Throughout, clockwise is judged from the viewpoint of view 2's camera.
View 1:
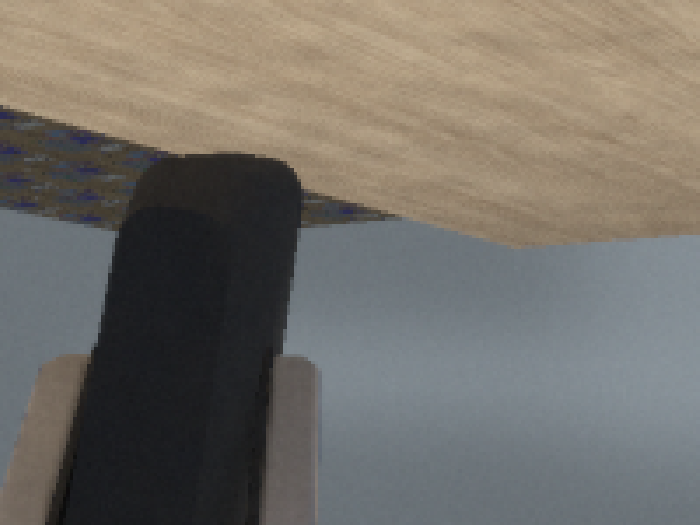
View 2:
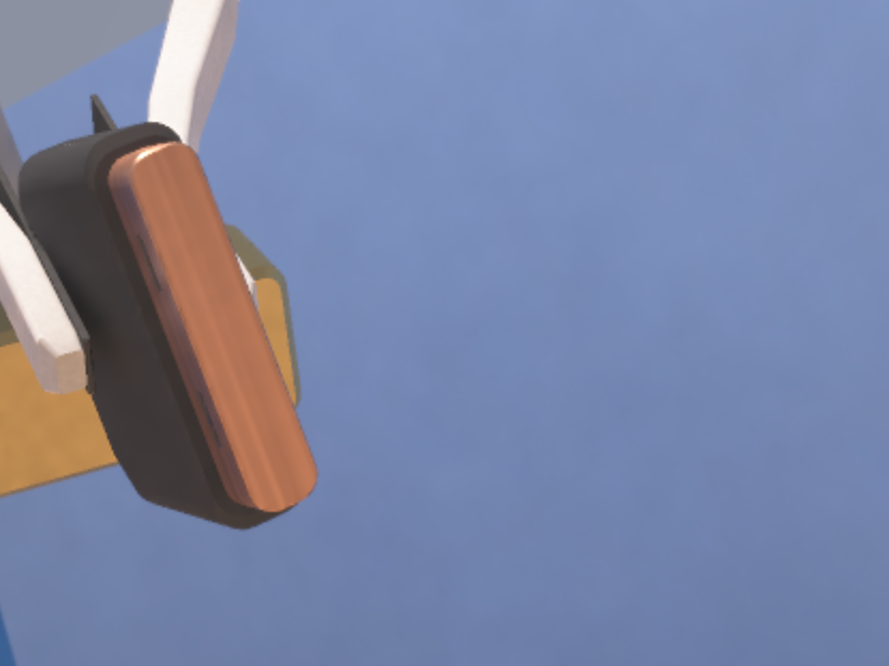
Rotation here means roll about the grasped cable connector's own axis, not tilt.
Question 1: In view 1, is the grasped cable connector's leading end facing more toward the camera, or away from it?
away
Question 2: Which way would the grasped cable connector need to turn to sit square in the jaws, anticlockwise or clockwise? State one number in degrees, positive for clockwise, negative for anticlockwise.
8
